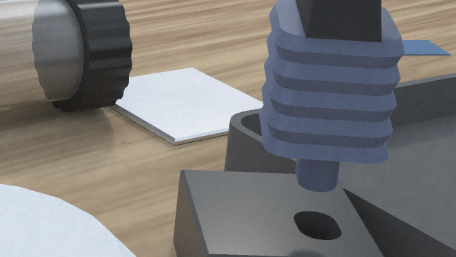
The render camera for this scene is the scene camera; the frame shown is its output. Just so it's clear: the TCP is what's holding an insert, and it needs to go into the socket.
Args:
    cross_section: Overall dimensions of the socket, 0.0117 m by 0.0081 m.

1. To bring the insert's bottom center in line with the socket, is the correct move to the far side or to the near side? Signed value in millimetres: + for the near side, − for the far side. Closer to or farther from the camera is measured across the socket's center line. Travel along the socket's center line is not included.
-2

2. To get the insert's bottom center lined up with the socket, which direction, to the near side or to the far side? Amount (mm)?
far side, 2 mm

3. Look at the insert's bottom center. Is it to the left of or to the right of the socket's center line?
left

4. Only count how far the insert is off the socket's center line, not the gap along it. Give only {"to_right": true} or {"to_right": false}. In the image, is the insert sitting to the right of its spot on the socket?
{"to_right": false}

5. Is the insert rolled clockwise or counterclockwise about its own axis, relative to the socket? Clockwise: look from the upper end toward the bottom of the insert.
clockwise

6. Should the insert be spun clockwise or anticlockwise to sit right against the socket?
anticlockwise

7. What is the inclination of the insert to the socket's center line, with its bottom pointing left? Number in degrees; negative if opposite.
-1

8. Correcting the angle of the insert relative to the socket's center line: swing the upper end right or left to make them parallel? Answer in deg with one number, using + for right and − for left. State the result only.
1

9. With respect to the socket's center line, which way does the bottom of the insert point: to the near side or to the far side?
far side

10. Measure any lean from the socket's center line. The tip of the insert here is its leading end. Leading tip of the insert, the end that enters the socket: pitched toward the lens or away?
Away
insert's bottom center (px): (315, 179)
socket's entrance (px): (317, 225)
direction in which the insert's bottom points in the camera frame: [-0.05, 0.93, 0.37]
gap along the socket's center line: 10 mm
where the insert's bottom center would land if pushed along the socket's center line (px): (308, 227)
